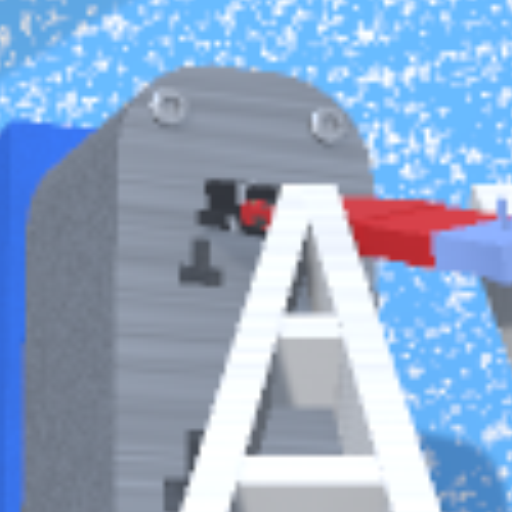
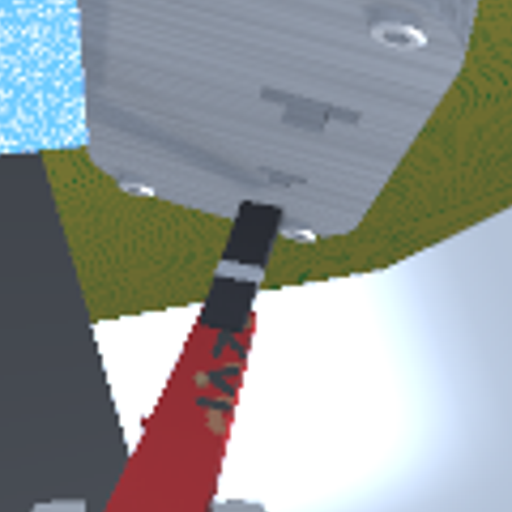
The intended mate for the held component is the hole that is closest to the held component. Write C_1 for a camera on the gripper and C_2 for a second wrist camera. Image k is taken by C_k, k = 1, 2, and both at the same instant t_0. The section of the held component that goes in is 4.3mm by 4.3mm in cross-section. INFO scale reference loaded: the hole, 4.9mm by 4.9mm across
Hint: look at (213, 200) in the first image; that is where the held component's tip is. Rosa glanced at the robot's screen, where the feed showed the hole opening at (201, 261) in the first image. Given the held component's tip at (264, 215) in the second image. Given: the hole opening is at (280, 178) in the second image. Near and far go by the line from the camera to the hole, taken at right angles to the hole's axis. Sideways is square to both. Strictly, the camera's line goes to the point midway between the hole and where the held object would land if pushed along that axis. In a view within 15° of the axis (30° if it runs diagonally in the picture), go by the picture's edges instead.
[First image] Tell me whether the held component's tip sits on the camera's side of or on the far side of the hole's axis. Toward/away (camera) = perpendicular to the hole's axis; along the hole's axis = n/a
far side

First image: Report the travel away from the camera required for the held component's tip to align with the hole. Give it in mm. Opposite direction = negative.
-3.6

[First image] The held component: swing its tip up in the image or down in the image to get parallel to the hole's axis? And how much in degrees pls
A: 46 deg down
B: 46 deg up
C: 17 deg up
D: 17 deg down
D

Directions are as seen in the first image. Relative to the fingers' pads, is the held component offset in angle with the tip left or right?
left

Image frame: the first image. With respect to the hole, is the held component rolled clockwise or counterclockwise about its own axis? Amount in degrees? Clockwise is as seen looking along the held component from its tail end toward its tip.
Unclear from this view: probably between 2 deg clockwise and 27 deg counterclockwise. I'd look again from closer, or from another side.

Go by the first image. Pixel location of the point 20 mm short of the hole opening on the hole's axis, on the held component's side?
(284, 213)

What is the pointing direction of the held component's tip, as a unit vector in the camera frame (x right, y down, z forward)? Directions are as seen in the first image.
[-0.33, -0.07, 0.94]

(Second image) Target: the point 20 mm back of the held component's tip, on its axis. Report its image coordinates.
(205, 382)

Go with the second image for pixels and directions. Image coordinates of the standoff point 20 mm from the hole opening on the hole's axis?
(226, 373)

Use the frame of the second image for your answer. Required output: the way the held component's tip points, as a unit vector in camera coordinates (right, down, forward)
[0.32, -0.81, 0.49]

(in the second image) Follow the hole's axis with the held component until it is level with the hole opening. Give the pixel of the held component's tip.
(271, 192)

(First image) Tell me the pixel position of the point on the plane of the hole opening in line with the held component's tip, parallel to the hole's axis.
(203, 206)

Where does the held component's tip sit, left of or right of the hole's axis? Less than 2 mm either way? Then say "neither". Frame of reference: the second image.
neither

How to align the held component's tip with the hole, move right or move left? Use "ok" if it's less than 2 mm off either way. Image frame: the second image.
ok

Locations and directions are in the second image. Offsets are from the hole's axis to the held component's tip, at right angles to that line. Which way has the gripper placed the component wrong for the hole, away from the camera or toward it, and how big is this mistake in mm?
Away from the camera, 5.9 mm.
